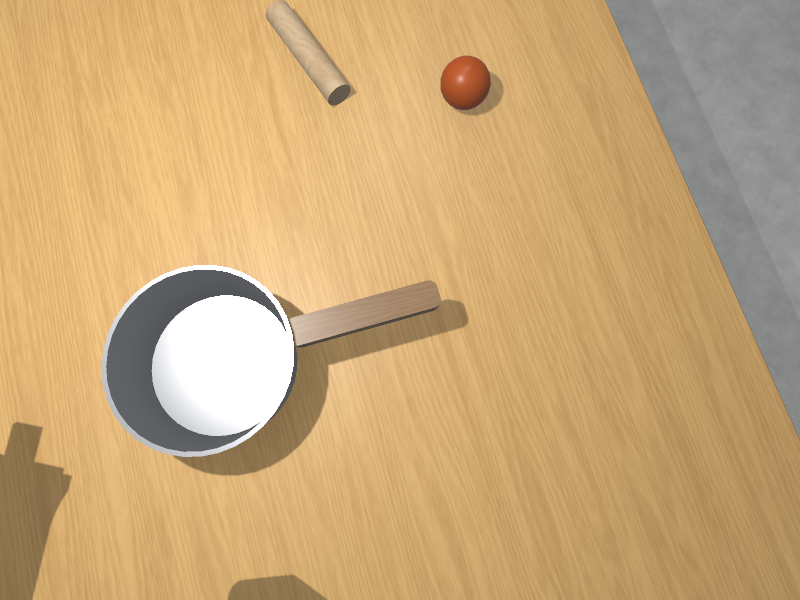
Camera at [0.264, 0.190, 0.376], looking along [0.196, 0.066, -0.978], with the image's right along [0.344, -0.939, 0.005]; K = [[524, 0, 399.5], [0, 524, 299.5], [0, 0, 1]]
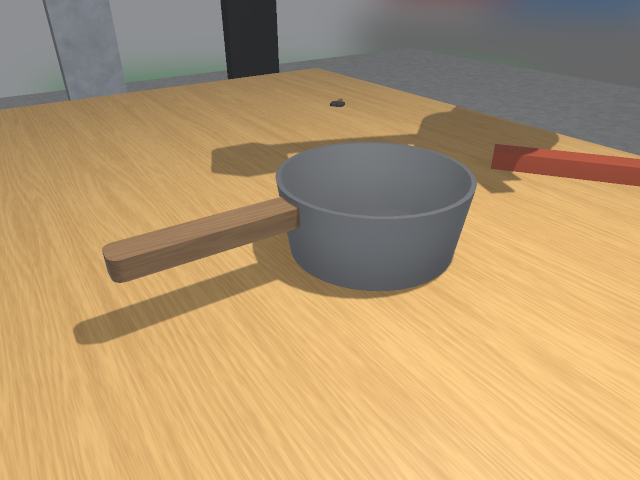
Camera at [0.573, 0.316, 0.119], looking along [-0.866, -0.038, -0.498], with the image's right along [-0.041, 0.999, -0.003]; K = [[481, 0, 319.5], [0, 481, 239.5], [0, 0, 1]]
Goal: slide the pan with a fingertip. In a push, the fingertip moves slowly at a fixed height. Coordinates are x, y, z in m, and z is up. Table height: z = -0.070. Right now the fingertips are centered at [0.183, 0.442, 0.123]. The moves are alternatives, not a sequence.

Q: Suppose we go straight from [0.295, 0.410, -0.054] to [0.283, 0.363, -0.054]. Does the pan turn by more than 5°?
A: Yes.

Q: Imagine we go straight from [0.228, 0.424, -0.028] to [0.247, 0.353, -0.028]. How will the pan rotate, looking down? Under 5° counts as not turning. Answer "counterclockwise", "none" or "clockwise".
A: none

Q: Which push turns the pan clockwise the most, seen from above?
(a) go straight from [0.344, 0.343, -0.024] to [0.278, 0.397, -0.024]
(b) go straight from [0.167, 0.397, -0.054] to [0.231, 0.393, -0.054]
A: (b)
